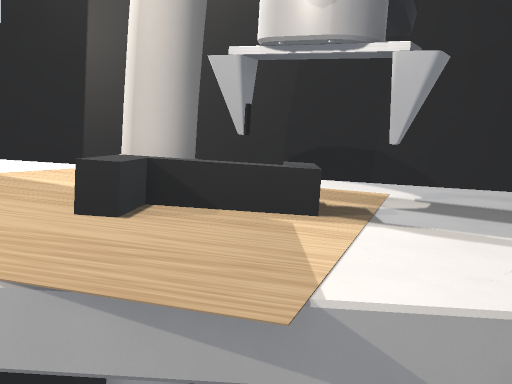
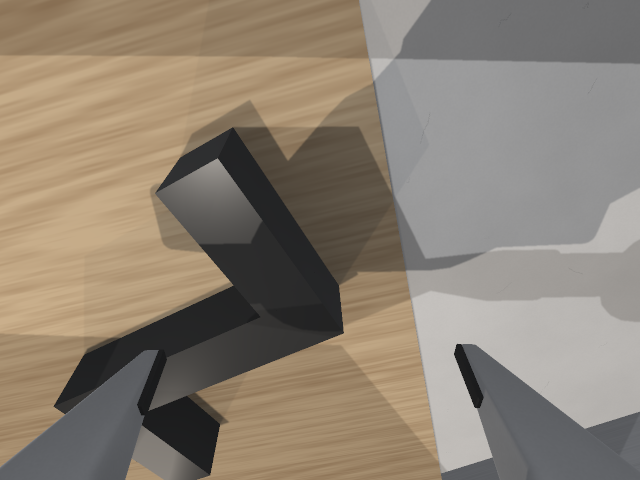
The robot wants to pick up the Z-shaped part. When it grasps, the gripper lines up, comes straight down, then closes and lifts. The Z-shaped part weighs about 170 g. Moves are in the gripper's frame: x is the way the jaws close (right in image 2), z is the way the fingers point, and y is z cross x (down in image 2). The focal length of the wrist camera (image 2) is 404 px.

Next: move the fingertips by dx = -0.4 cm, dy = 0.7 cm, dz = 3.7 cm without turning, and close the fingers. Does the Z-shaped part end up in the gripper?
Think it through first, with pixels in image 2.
Open fingertips: [184, 298] and [416, 295]
Their height above the table: 1.2 cm
Way in: clear.
The fingers overlap it by 1.8 cm from their tips.
Width at the pads: 3.9 cm
Once gripped, the pads press on it about 25° from head-on.
Weight: about 170 g
Center of mass: [197, 345], 4.7 cm horizontally from the middle of where it's gripped
The pads can hold that.
Answer: Yes

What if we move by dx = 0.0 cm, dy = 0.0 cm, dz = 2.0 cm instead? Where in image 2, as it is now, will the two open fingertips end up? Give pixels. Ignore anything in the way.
[181, 313] and [438, 308]

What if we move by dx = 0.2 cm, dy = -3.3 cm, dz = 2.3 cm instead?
[172, 238] and [459, 235]

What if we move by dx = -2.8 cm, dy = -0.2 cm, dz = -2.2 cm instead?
[49, 408] and [387, 401]

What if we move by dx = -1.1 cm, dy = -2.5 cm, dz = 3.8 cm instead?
[152, 234] and [409, 231]

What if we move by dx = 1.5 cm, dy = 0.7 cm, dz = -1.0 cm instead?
[205, 390] and [501, 384]

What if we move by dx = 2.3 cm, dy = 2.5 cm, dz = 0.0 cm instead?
[238, 397] and [500, 391]
